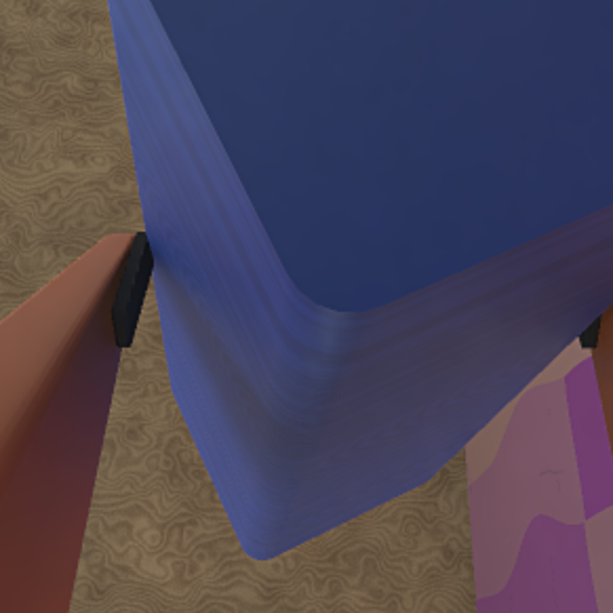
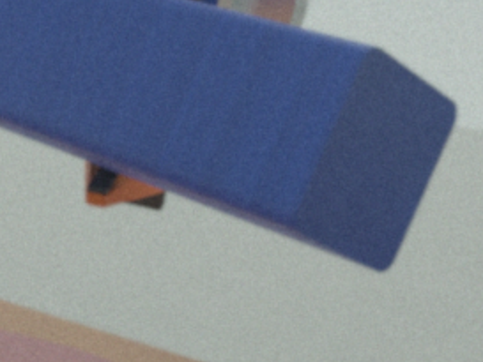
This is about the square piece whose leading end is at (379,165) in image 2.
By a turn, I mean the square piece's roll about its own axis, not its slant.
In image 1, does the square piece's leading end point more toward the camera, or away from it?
Away

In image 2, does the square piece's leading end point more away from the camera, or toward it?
Toward

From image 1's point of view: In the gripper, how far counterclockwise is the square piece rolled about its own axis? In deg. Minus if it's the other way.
26.8

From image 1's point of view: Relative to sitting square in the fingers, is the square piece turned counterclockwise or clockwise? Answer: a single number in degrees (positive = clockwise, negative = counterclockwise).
-26.8
